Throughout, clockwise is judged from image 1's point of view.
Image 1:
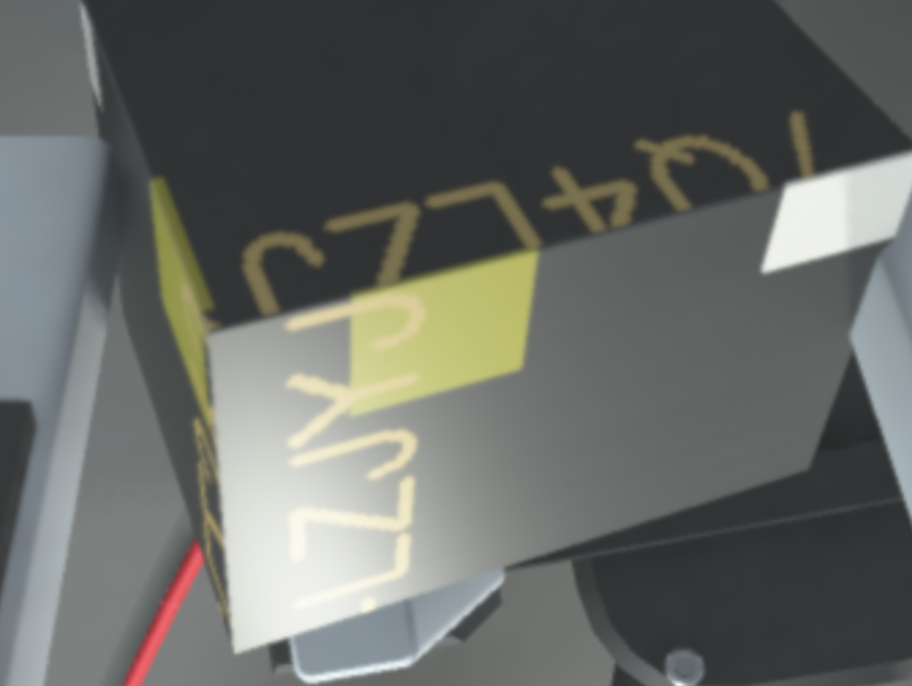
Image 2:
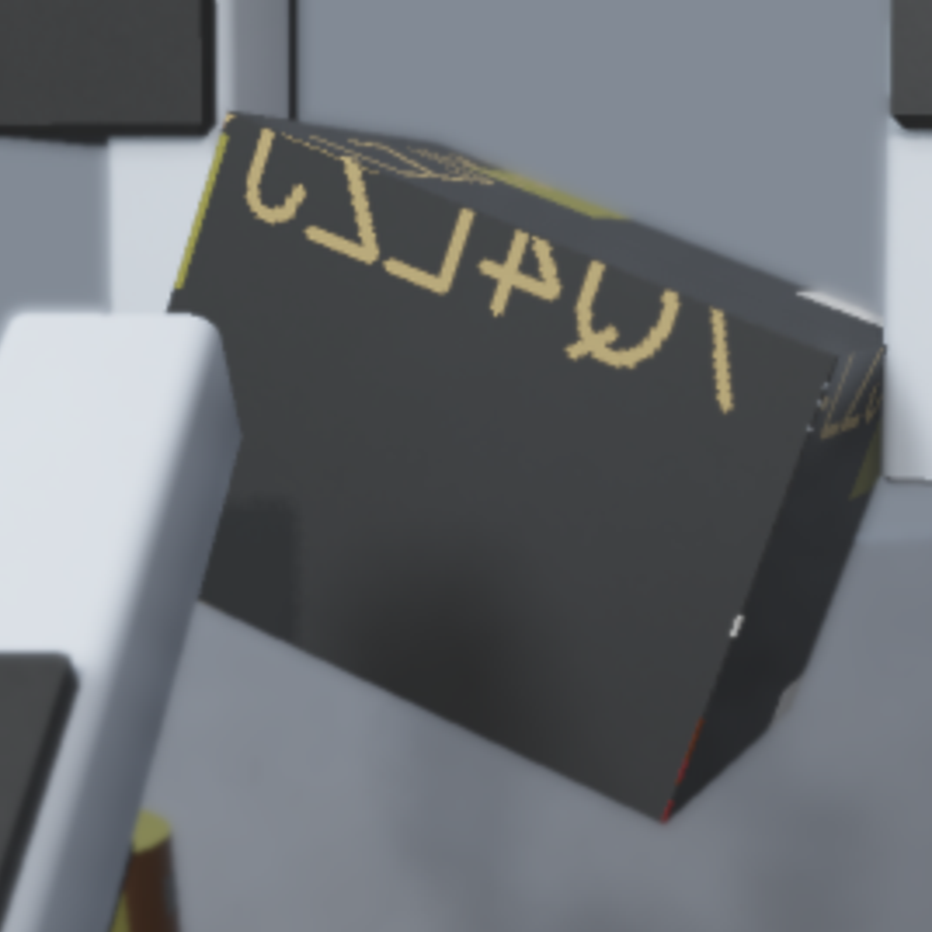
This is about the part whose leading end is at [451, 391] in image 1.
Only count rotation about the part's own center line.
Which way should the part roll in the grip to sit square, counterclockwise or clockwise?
clockwise
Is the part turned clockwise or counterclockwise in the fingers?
counterclockwise
